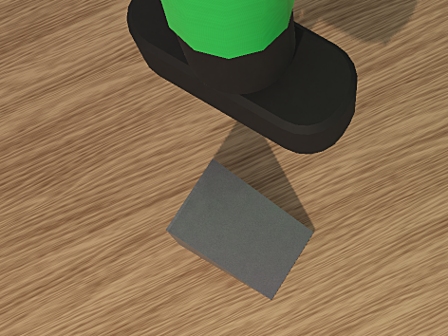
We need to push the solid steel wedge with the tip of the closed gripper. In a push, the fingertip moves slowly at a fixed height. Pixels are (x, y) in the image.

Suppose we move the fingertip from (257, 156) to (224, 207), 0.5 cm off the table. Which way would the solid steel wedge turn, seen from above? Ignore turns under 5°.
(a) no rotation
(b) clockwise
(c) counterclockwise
c

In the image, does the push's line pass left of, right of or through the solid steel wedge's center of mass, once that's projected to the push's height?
Left of it

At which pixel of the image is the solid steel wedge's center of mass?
(230, 225)

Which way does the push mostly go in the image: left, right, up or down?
down
